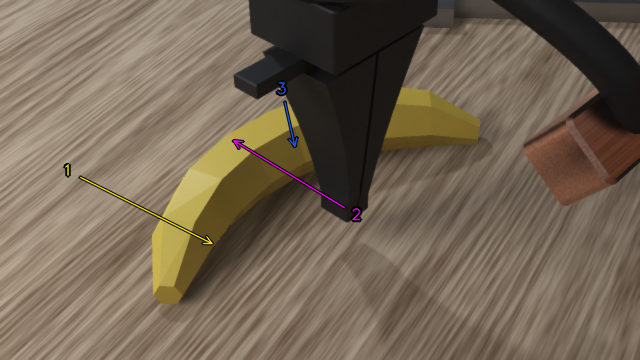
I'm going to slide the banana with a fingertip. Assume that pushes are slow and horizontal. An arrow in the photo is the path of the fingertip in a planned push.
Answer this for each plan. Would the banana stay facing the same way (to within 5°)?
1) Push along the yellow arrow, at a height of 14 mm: No
